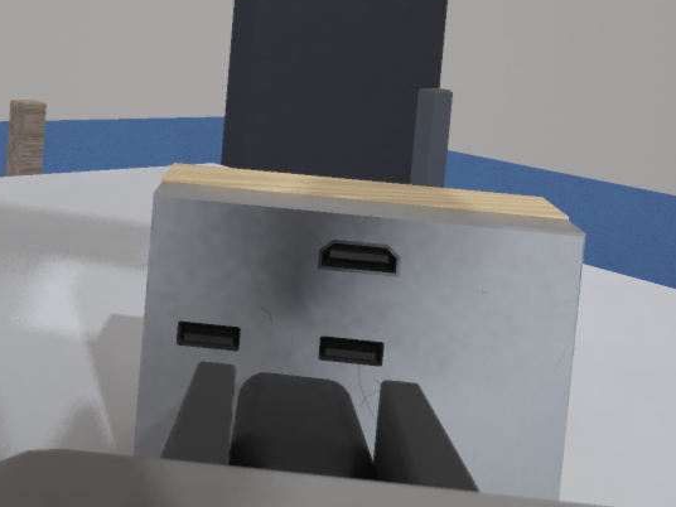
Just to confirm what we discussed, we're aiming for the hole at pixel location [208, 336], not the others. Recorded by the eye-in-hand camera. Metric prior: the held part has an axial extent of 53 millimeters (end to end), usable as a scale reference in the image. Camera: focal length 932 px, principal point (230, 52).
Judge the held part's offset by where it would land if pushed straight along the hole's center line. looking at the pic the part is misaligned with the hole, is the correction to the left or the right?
to the left

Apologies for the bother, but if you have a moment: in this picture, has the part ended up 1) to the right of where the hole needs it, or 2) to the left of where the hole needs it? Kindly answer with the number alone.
1

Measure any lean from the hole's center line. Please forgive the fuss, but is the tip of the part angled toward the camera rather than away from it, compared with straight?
No

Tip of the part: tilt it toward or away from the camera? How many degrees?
Toward, 10°
